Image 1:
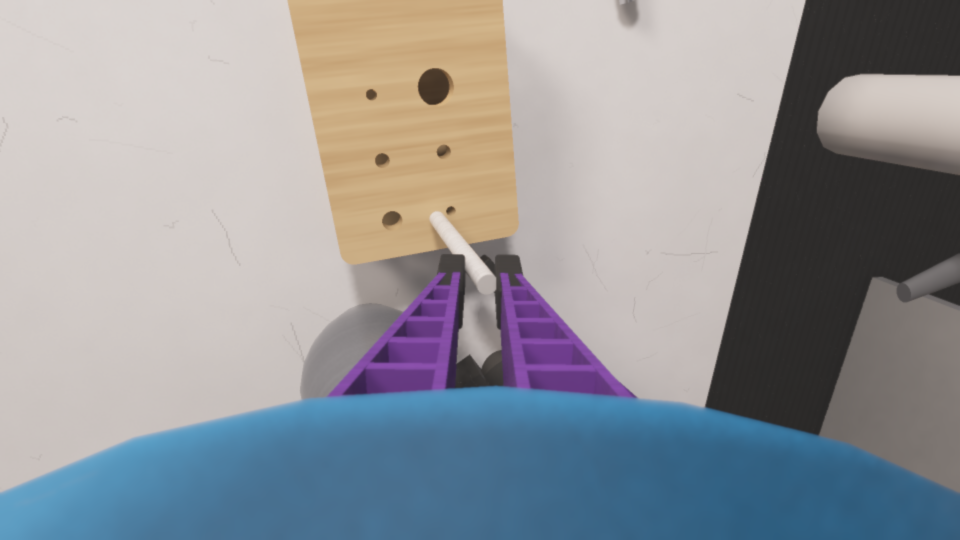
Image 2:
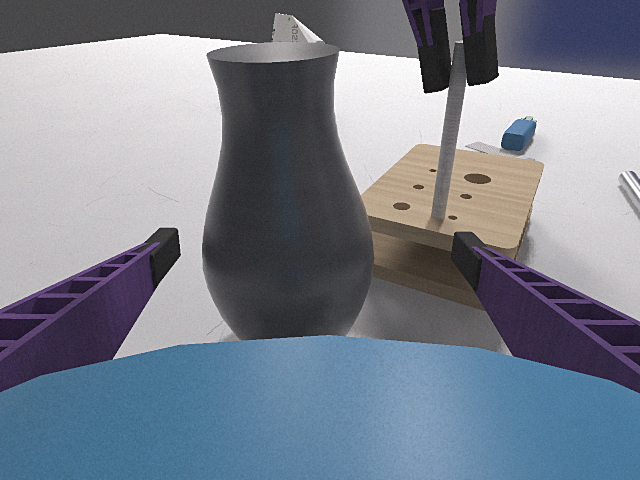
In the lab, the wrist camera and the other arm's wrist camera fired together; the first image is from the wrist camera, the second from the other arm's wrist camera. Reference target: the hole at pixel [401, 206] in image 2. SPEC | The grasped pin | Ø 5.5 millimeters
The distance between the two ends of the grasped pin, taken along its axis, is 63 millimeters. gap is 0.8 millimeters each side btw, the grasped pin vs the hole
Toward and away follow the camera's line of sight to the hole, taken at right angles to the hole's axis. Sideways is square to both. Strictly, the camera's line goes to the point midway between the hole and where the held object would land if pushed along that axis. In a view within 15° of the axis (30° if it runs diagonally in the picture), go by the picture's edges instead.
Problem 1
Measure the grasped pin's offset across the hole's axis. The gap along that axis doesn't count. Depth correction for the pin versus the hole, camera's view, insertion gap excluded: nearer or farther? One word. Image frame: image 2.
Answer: farther
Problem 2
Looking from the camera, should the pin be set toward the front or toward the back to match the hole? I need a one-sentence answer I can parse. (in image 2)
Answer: It should be set toward the back.
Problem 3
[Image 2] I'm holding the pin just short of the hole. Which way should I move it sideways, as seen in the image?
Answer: Left.
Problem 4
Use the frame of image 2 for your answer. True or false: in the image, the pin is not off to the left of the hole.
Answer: True
